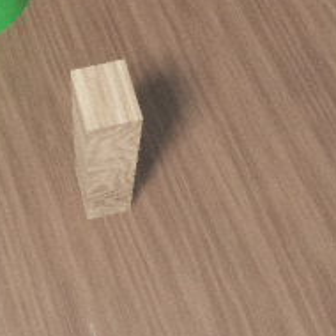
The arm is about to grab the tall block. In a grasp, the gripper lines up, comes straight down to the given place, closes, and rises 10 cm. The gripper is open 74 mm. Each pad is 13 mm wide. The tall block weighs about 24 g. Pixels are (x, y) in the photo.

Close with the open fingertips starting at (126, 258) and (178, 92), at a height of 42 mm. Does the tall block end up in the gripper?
No.
